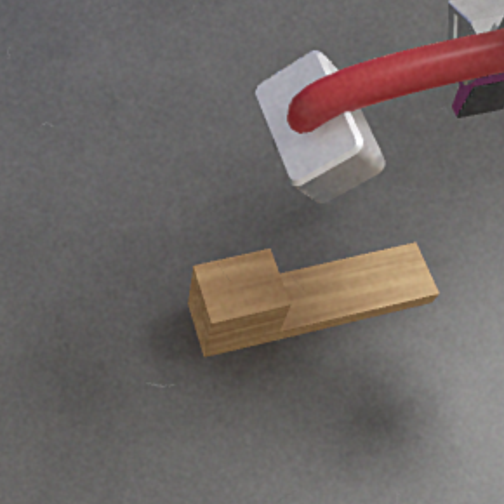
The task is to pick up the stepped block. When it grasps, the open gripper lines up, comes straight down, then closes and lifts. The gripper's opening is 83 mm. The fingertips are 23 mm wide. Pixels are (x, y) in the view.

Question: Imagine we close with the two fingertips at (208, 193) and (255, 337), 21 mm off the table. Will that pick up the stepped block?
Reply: Yes.
